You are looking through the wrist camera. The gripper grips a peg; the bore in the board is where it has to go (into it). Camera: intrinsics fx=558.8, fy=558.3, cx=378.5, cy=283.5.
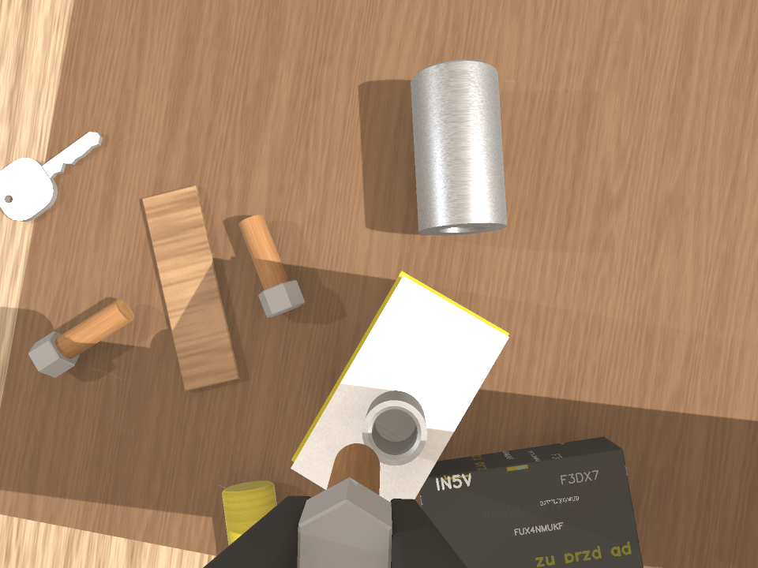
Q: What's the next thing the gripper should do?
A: Swing the peg's back end 2 degrees to the left and 3 degrees toward the top of the picture, pivoting on its tip. Move the peg 10 mm to the right and 7 mm toward the top of the picture. Then push it straight in.
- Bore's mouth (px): x=394, y=432
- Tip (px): x=356, y=466
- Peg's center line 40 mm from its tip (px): x=346, y=539
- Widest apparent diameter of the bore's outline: 46 px
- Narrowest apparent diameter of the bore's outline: 46 px
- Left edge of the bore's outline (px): x=371, y=432
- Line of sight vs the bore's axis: 13 degrees
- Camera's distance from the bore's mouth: 15.7 cm
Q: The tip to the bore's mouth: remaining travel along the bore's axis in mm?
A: Can't tell exactly when looking along the axis: roughly 0 to 16 mm. A look from the side would settle it.
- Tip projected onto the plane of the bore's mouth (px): x=359, y=458
